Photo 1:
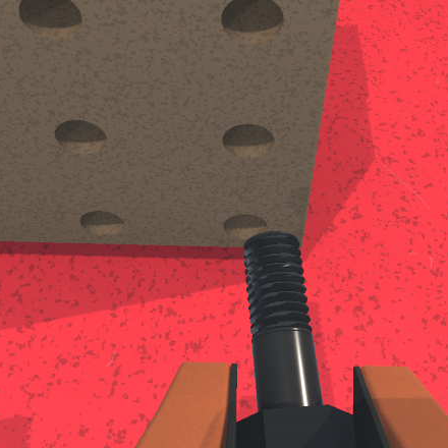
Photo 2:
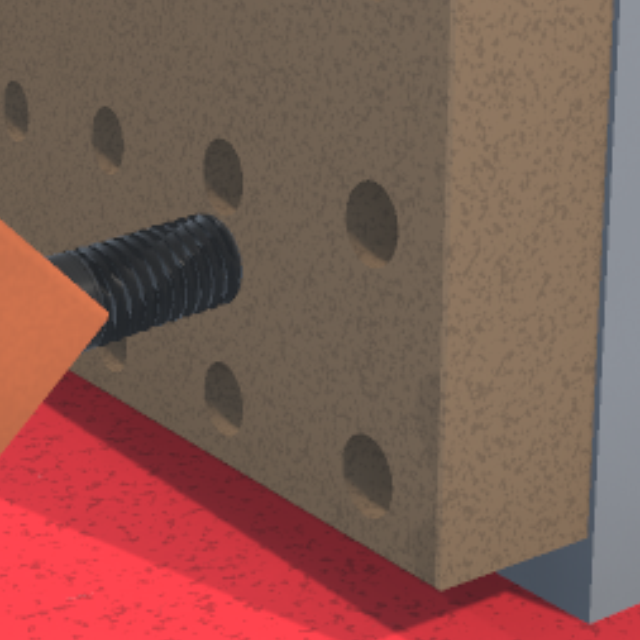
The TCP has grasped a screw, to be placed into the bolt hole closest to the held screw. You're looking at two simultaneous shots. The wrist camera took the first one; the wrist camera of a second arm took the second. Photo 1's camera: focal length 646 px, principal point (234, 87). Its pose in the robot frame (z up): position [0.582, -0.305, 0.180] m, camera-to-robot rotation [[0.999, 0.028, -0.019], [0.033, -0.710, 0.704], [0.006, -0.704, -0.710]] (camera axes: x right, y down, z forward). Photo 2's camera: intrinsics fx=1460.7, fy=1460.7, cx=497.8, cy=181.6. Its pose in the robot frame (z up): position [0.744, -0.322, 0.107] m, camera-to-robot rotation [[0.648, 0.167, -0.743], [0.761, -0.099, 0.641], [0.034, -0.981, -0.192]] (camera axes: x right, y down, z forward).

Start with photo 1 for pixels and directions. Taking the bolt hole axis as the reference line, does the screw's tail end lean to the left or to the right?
Right
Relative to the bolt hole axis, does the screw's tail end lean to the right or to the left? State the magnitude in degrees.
Right, 5 degrees
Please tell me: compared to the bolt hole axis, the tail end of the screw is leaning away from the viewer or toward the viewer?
Away
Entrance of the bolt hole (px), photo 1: (248, 141)
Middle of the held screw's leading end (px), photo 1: (270, 242)
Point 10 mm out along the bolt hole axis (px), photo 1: (247, 175)
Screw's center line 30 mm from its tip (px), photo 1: (289, 399)
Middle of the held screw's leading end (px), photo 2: (215, 257)
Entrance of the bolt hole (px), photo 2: (371, 224)
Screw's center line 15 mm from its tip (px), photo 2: (110, 290)
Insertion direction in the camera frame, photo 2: [0.75, -0.10, 0.65]
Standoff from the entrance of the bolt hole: 27.4 mm
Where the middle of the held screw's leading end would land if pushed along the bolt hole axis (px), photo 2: (392, 230)
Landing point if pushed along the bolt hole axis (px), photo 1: (269, 141)
